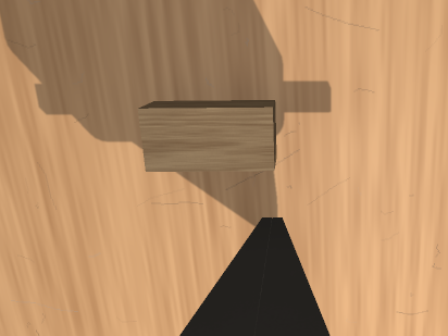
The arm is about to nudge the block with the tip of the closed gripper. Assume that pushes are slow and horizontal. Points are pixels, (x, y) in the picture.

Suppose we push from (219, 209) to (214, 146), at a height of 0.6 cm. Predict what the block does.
It slides along with almost no turn.
